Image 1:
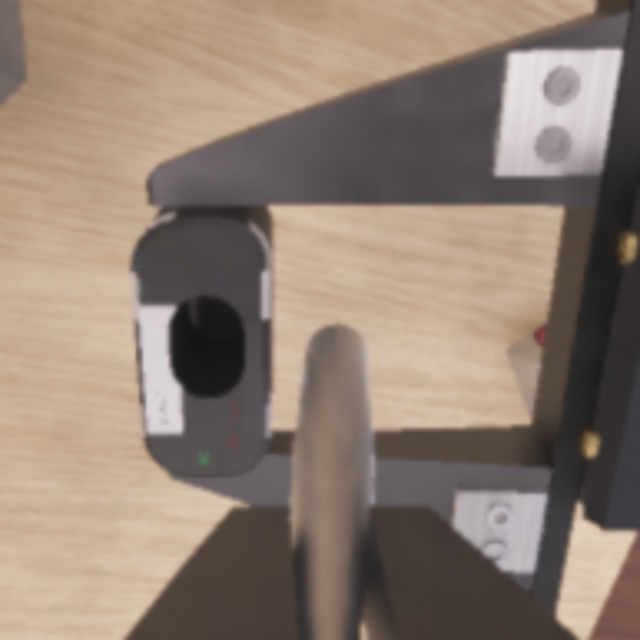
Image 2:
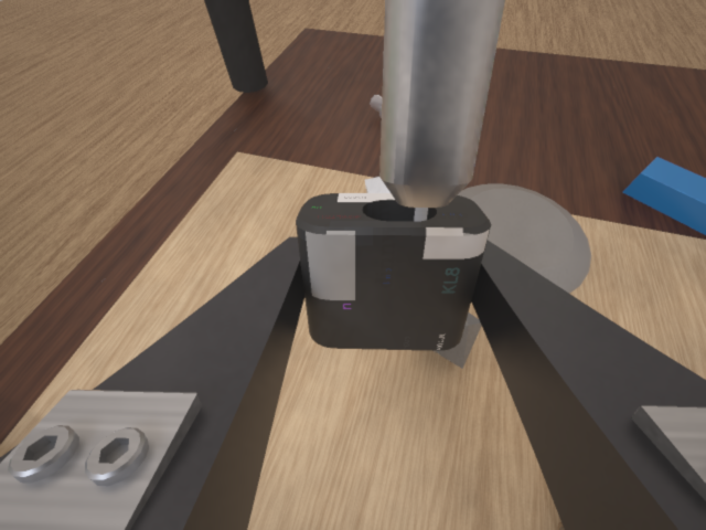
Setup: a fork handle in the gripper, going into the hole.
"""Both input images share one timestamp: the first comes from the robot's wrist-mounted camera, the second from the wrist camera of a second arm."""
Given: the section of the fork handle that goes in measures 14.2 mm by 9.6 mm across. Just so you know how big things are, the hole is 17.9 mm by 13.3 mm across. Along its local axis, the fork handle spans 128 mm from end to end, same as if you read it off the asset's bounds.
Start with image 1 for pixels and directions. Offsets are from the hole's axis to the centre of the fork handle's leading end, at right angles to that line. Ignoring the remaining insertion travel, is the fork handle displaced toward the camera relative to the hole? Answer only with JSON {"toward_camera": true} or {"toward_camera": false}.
{"toward_camera": true}
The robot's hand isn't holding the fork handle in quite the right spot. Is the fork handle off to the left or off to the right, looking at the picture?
It's off to the right.
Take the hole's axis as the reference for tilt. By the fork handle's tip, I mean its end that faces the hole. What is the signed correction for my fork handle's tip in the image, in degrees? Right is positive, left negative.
-3°
